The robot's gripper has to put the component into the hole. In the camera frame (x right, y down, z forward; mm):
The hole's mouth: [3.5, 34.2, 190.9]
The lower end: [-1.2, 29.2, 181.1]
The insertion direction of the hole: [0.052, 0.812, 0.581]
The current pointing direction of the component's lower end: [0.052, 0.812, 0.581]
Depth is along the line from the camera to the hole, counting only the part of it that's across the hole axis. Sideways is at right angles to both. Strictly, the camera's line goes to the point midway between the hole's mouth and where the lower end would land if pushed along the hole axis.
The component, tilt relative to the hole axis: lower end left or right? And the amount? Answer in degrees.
0°
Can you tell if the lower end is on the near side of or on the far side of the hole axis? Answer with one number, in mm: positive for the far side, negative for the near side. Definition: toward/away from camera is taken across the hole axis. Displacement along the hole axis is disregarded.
-4.9
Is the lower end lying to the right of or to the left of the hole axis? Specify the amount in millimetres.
left, 4.4 mm
